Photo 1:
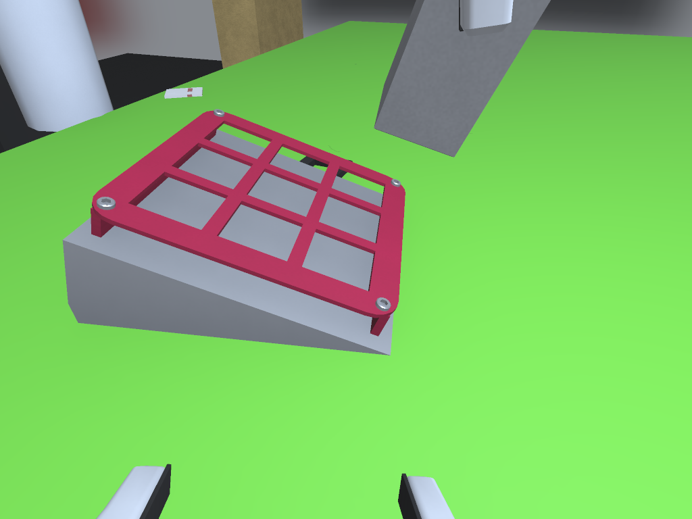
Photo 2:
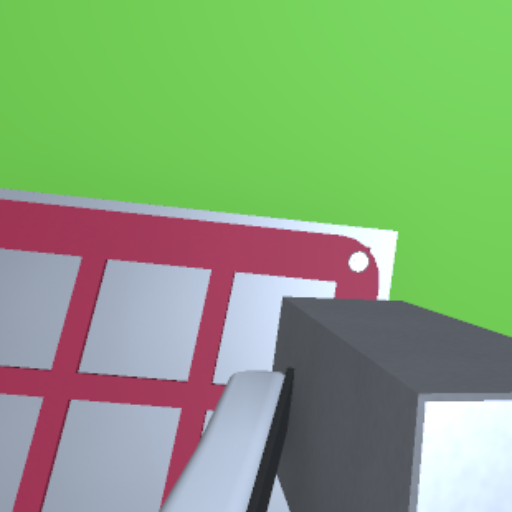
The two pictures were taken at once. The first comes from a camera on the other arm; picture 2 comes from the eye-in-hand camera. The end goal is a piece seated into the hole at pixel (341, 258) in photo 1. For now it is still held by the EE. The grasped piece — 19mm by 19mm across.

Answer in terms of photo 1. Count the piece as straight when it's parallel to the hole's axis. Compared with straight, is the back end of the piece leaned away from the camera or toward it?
Toward the camera

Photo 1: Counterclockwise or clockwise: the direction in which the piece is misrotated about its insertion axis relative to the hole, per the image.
counterclockwise

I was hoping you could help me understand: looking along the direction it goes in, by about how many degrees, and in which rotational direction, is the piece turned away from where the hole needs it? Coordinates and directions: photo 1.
3° counterclockwise

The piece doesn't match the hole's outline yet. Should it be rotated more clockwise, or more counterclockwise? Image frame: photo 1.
It should be rotated more clockwise.

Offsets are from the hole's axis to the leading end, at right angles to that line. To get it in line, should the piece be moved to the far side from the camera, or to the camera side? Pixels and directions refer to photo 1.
To the far side from the camera, 16.7 mm.
